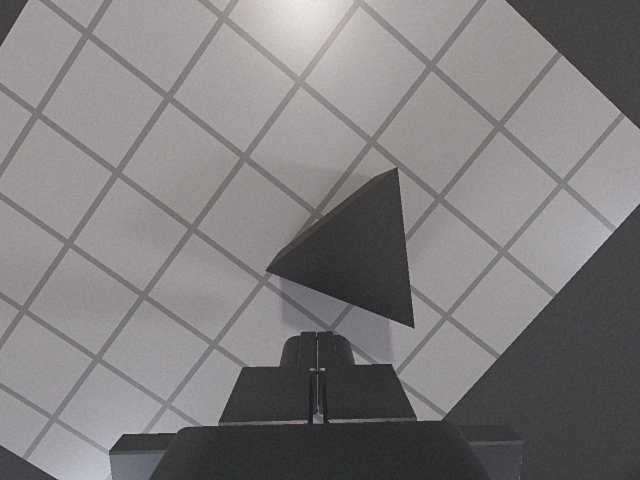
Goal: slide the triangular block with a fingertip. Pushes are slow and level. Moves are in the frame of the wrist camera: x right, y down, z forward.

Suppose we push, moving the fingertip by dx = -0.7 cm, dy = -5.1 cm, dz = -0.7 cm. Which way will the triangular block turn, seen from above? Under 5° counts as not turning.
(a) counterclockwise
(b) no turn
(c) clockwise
c

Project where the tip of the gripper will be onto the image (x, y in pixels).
(301, 235)
